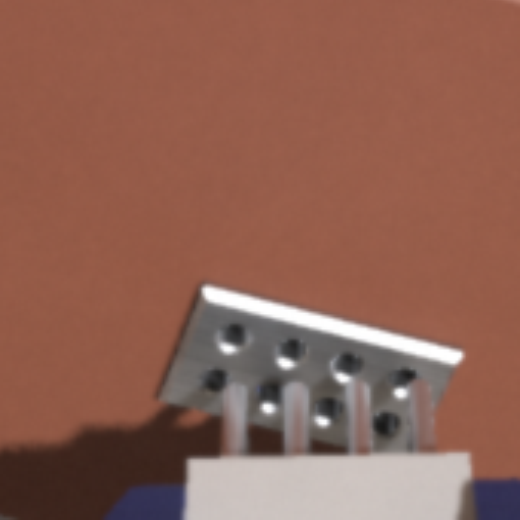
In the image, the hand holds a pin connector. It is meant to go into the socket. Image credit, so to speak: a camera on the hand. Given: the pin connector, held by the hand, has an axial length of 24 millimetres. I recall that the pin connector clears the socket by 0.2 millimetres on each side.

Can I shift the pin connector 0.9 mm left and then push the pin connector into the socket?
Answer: Not yet. Swing the pin connector's rear end 2 degrees away from the camera, pivoting on its tip. Roll it 20 degrees clockwise, as seen from its rear end. Then make that move, and slide it straight in.

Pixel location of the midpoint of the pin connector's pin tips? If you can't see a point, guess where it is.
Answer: (327, 414)

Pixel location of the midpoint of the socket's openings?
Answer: (310, 382)

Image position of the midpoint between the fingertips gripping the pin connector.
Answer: (330, 512)

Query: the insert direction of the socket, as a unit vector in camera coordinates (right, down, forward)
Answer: [0.00, -0.45, 0.90]

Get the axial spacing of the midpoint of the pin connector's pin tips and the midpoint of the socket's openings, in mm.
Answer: 2.3 mm

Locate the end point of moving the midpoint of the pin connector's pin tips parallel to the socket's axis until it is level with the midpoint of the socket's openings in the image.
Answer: (326, 387)
